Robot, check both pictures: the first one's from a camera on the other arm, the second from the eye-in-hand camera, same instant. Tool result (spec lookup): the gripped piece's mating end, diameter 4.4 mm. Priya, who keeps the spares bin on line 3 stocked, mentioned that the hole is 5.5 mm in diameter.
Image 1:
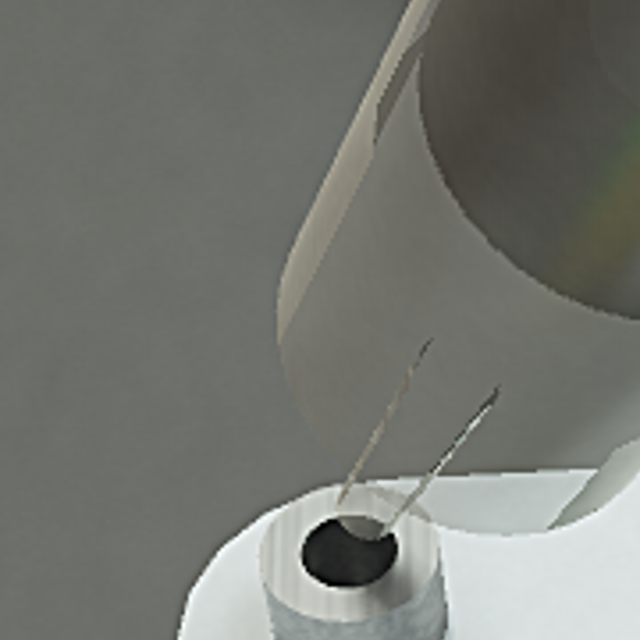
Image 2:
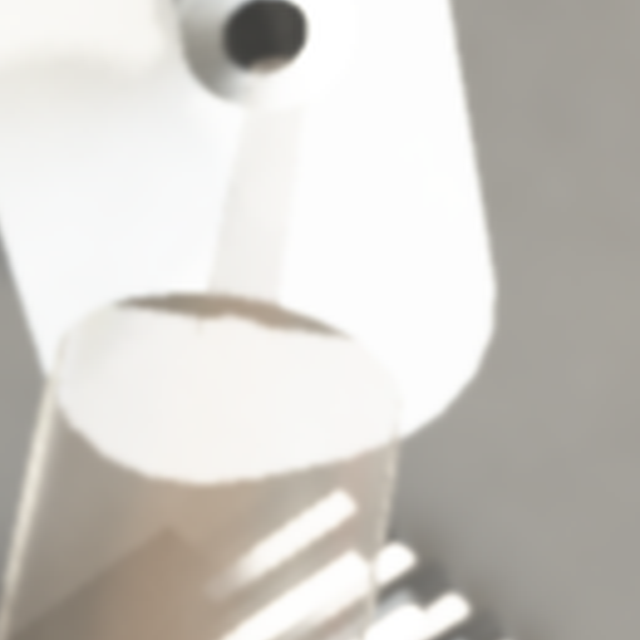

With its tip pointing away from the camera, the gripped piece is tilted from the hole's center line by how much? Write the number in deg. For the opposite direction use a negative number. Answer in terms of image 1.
21
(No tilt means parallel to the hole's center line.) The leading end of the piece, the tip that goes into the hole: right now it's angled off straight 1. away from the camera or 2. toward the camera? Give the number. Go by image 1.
1
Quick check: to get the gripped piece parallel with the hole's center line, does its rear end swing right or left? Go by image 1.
left
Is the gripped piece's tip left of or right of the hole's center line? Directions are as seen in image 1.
right
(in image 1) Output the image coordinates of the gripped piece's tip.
(366, 510)
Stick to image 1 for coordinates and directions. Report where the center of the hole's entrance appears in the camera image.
(349, 551)
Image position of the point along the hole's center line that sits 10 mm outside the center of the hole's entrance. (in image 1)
(329, 428)
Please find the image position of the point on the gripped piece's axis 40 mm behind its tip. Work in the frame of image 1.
(619, 137)
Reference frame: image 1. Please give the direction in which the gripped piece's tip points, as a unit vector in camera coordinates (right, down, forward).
[-0.38, 0.29, 0.88]
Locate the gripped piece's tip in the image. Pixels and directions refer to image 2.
(281, 77)
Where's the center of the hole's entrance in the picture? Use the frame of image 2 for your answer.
(267, 34)
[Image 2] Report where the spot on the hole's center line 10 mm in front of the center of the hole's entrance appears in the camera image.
(285, 122)
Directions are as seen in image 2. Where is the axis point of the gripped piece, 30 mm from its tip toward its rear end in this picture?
(200, 533)
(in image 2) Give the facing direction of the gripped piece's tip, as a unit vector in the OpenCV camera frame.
[0.19, -0.91, 0.37]
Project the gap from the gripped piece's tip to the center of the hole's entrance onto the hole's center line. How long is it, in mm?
3 mm
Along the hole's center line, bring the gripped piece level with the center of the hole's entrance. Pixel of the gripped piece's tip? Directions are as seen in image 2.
(275, 51)
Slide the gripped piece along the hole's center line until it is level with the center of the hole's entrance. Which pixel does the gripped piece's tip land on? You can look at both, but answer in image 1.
(372, 546)
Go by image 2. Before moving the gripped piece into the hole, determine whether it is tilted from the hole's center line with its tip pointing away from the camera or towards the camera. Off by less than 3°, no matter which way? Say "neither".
towards
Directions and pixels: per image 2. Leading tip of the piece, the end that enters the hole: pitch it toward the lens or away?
Away
